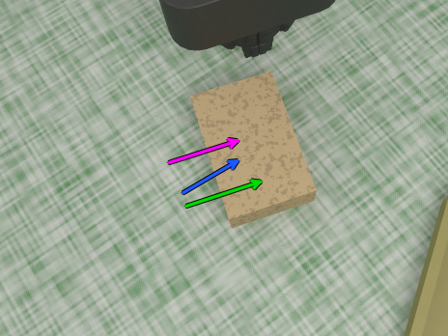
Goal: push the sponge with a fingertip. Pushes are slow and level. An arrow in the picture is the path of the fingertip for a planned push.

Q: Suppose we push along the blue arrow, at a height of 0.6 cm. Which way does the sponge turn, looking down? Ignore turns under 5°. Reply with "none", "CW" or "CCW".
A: none

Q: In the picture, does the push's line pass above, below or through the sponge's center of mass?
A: Through it

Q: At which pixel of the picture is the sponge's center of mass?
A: [251, 148]

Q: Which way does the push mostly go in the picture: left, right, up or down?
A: right

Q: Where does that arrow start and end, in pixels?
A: From [183, 192] to [237, 161]
